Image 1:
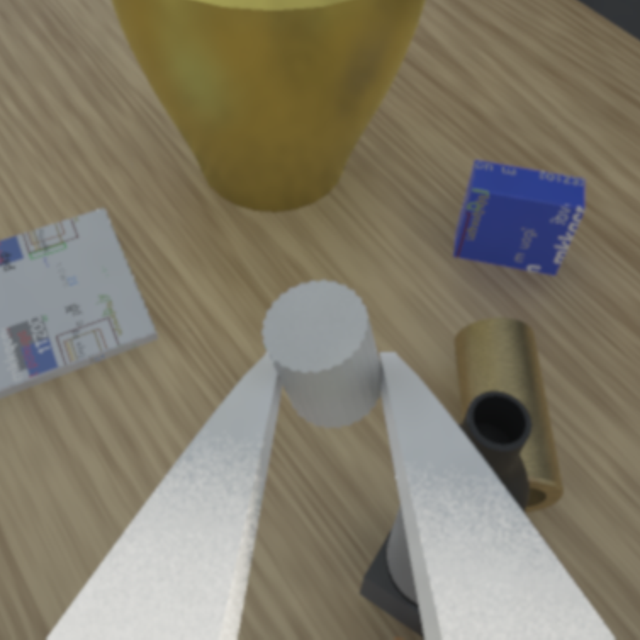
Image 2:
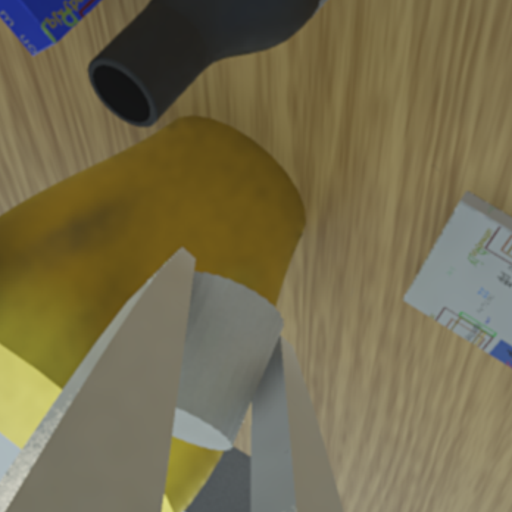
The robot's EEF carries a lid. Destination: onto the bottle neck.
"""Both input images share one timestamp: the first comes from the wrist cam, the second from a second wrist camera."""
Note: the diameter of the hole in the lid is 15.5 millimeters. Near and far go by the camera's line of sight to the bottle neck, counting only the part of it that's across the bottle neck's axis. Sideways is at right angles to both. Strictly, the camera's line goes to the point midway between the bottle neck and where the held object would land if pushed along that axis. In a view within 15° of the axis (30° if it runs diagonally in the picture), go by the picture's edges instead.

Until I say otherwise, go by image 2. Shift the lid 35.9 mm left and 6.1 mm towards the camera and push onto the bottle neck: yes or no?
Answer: No. Swing the lid's rear end 12.7 deg left, pivoting on its leading end. Then make that move, and slide it straight on.
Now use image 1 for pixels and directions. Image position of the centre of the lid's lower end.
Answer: (335, 383)
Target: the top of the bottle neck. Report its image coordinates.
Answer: (499, 419)
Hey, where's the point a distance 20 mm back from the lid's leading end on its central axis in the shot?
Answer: (317, 331)
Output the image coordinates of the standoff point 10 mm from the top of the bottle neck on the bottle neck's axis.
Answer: (509, 397)
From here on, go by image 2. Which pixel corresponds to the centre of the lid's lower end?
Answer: (229, 303)
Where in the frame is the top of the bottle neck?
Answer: (121, 94)
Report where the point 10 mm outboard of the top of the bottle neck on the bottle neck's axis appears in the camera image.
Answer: (83, 133)
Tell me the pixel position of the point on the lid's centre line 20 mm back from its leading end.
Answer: (181, 409)
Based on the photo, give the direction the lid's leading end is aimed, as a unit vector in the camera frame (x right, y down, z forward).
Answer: [0.38, -0.85, 0.36]
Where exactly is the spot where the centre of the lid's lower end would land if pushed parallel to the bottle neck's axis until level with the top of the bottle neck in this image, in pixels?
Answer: (271, 249)
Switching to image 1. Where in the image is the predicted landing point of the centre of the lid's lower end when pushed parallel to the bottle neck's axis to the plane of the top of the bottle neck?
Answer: (332, 412)
